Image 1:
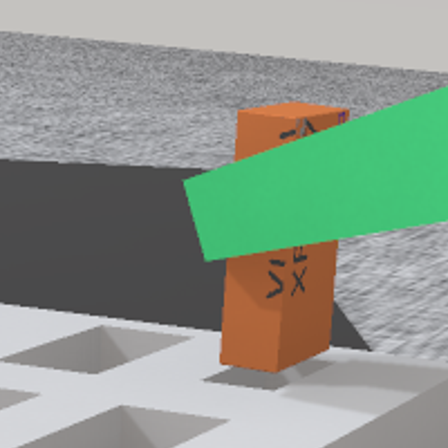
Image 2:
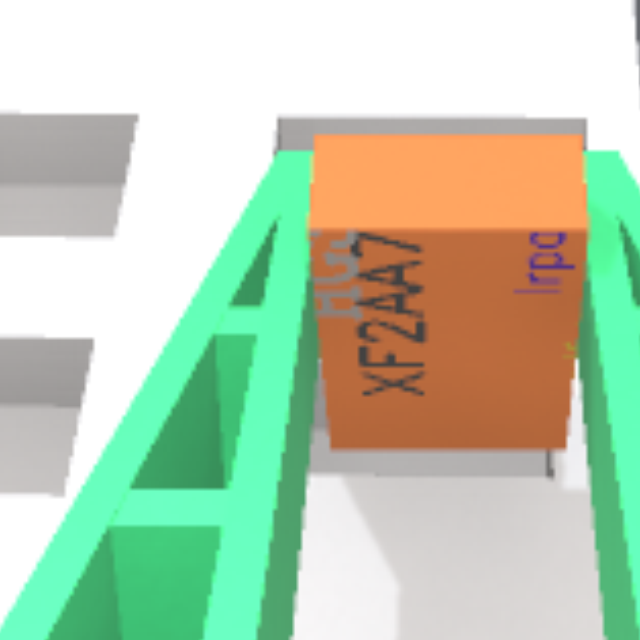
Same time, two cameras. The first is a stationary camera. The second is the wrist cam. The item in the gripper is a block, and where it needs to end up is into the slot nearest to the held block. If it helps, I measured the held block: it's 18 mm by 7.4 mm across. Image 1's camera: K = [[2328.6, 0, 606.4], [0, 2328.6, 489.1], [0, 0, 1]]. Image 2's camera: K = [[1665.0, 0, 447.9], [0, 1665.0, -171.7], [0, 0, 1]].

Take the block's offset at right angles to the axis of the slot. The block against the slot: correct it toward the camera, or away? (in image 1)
toward the camera
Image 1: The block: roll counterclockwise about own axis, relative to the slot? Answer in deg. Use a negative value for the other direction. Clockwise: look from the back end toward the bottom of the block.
1
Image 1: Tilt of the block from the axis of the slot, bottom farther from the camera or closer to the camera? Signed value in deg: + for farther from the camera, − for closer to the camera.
0
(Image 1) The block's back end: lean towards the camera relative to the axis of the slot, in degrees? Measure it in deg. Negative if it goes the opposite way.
0
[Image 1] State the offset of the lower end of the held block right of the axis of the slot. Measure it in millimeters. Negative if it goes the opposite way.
1
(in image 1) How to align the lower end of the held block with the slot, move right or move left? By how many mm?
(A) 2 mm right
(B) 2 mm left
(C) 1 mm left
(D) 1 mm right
C
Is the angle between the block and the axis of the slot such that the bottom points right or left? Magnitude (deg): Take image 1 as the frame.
left, 2°
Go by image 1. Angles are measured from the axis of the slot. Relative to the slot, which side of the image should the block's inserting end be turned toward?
Right
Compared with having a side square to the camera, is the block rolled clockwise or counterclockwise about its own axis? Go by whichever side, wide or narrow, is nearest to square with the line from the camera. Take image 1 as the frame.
clockwise
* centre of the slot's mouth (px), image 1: x=270, y=371
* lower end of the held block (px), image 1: x=275, y=357
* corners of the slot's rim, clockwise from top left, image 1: x=199, y=380, x=265, y=353, x=336, y=362, x=274, y=390
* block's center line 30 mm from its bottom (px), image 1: x=294, y=114
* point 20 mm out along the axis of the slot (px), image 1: x=276, y=209
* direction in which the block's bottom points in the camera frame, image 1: [-0.11, 0.96, 0.24]
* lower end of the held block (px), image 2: x=448, y=406
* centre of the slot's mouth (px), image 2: x=422, y=417
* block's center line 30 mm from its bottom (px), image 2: x=448, y=185
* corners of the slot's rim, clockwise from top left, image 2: x=299, y=361, x=549, y=363, x=553, y=478, x=288, y=474
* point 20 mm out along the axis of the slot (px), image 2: x=417, y=272
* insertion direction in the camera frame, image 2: [0.01, 0.75, 0.66]
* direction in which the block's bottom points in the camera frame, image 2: [0.00, 0.72, 0.69]
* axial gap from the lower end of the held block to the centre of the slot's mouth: 1 mm
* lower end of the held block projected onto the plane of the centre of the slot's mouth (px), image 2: x=448, y=416
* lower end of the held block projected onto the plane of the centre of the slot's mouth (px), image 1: x=275, y=368
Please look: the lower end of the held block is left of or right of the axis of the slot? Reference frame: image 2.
right
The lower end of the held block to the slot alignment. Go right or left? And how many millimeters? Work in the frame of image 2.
left, 2 mm
